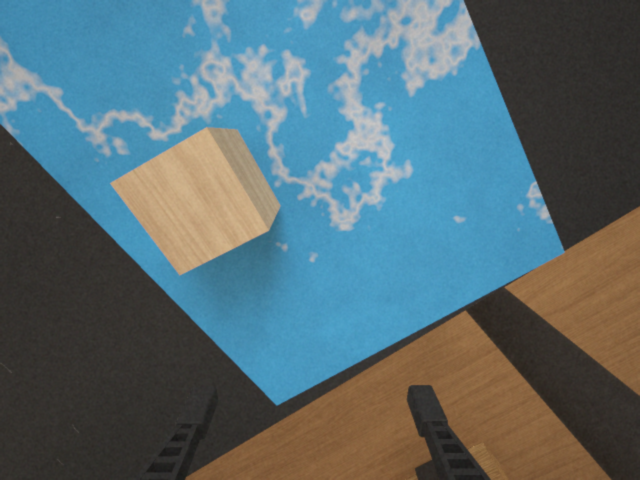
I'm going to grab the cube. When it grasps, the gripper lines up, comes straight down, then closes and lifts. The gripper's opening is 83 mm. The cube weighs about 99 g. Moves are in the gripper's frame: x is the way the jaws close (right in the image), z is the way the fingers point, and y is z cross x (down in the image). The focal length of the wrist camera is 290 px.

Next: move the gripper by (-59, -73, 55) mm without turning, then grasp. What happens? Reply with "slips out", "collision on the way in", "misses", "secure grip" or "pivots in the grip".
secure grip
